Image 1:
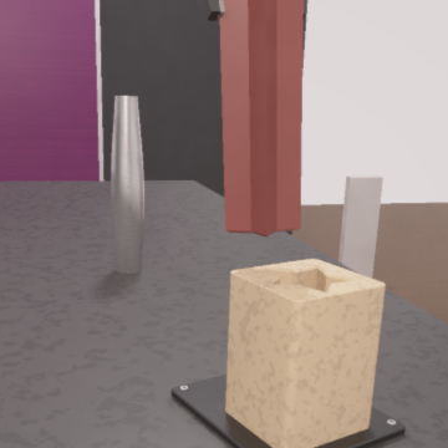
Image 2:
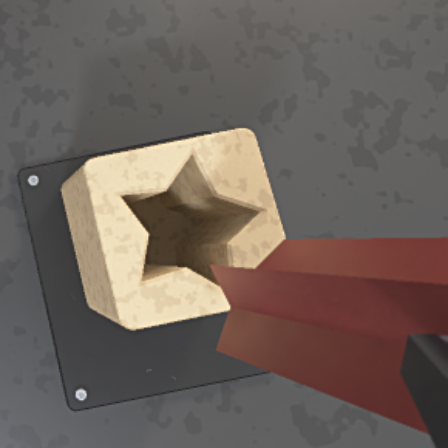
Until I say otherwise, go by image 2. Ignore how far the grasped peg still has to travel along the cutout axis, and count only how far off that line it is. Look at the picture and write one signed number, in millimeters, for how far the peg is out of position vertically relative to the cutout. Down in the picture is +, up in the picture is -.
+19.8 mm
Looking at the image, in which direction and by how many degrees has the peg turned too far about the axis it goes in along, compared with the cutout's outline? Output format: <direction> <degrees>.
clockwise 11
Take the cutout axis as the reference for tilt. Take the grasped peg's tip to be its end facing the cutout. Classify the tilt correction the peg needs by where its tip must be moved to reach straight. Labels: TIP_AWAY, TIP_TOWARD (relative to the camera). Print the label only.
TIP_AWAY
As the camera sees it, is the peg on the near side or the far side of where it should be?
the far side
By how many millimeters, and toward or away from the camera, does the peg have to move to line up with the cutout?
14.0 mm toward the camera.
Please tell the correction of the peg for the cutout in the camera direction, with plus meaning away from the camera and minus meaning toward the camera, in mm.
-14.0 mm
